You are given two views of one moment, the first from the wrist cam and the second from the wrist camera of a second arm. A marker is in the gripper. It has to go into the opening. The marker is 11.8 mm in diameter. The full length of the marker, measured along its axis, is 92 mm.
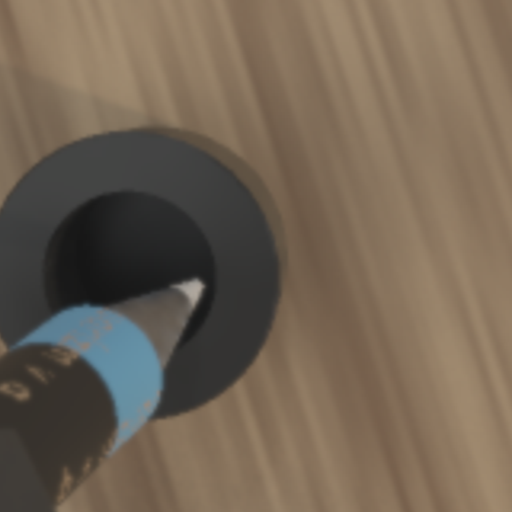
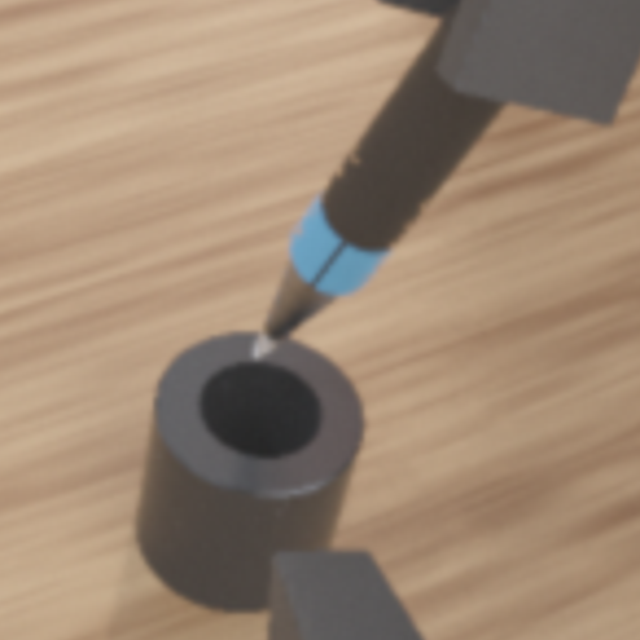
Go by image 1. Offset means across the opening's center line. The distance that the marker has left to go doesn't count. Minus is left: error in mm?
7.1 mm
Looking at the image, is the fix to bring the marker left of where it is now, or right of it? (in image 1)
The fix is to bring it left.
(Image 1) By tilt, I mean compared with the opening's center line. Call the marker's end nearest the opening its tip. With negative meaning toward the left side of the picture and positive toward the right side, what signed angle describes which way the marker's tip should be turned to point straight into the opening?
-14°
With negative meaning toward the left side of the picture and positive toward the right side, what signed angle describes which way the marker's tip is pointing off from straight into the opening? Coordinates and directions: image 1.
+14°
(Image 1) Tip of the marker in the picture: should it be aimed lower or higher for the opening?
lower
